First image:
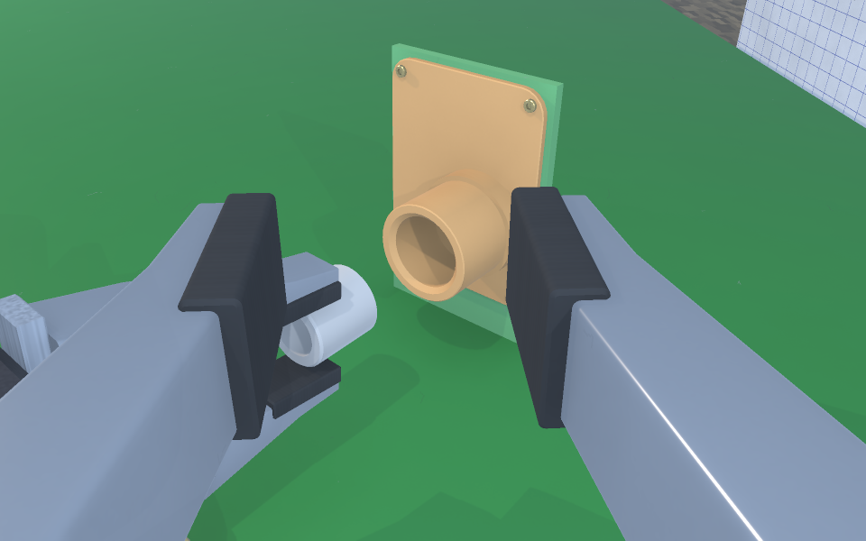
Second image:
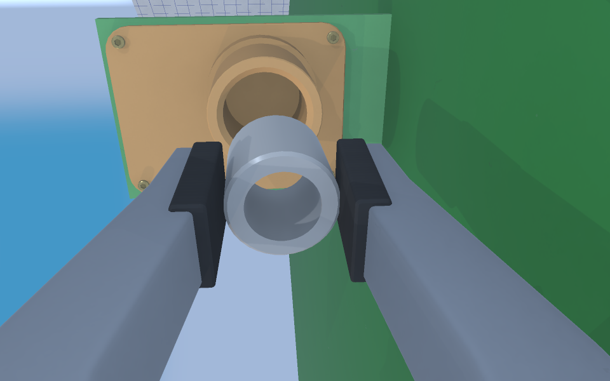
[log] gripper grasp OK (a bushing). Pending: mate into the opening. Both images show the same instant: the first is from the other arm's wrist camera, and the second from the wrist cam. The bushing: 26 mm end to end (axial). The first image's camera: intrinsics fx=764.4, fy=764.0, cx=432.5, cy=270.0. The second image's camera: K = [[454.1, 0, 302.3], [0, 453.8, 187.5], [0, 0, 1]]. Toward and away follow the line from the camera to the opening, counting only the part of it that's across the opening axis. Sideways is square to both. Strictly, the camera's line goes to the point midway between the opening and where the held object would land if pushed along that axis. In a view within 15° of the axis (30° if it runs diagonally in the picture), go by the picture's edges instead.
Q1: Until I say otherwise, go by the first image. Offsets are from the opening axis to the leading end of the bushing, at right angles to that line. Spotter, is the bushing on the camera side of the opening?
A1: No
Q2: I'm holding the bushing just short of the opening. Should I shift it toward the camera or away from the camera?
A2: I should shift it toward the camera.
